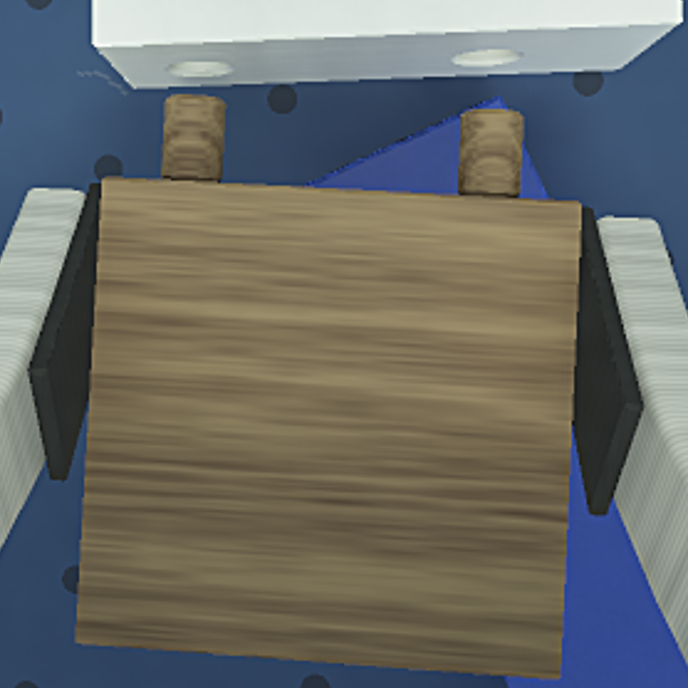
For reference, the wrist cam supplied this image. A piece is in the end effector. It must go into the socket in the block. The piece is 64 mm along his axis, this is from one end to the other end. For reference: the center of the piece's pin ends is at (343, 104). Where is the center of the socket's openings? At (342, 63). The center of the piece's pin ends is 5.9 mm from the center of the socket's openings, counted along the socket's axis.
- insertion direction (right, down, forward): [-0.03, -1.00, 0.09]
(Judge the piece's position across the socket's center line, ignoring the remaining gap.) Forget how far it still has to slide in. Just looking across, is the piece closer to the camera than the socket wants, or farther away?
closer
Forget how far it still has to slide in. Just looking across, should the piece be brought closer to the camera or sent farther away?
farther away
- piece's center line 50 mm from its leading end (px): (321, 521)
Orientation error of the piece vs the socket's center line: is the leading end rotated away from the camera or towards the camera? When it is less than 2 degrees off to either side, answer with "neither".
towards
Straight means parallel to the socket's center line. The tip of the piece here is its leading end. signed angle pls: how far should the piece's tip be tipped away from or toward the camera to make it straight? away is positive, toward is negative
+4°
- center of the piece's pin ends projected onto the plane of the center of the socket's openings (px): (341, 57)
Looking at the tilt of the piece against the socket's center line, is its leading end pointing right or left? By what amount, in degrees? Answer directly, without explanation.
right, 5 degrees
